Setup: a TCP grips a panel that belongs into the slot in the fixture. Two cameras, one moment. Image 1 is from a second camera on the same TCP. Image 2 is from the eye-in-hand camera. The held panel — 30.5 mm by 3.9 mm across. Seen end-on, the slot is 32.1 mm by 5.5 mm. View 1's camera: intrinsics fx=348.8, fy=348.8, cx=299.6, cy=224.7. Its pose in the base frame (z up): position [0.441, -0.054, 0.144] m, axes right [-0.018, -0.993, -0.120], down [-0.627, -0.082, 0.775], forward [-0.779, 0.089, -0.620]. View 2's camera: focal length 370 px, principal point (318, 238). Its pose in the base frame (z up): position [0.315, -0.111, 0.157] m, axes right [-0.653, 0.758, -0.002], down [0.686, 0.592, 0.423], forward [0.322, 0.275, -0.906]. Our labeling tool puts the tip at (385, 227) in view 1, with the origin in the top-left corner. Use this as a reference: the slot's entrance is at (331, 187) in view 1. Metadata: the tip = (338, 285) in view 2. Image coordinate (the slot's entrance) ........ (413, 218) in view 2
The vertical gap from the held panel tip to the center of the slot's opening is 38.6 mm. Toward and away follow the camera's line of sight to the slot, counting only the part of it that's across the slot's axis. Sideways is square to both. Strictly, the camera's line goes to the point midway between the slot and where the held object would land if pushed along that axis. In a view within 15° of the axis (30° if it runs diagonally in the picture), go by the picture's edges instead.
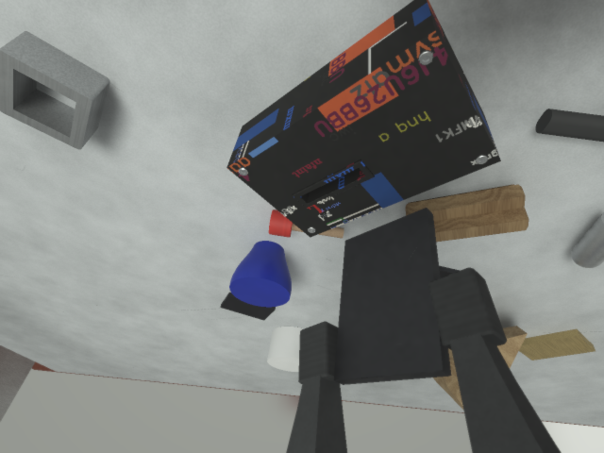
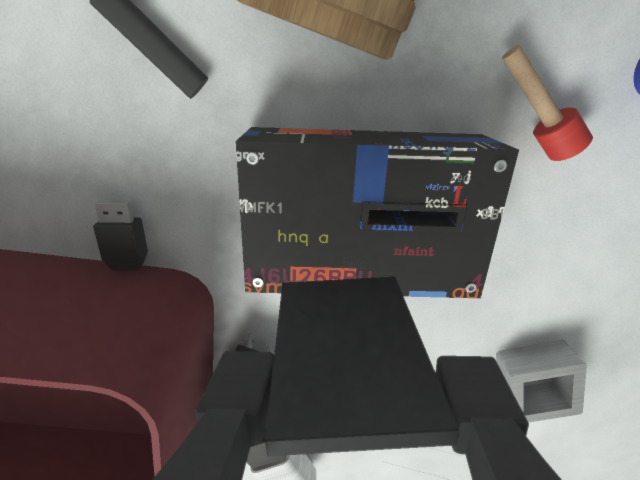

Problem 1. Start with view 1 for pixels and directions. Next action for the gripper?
Roll the panel 4.4° clockwise, as seen from its back end. Move the panel 21 mm to the left and 20 mm away from the viewer. Then push it straight in.
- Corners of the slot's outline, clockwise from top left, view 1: (299, 197), (358, 168), (365, 176), (307, 203)
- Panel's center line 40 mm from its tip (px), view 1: (386, 351)
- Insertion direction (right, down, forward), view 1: [0.12, -0.78, 0.62]
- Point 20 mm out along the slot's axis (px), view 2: (427, 242)
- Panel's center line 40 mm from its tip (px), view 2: (357, 408)
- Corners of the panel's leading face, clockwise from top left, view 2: (282, 282), (394, 276), (394, 288), (283, 294)
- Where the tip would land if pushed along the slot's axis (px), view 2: (333, 228)
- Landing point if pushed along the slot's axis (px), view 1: (382, 151)
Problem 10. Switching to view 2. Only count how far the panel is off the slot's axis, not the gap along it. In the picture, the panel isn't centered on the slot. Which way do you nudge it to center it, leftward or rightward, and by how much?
Rightward, 28 mm
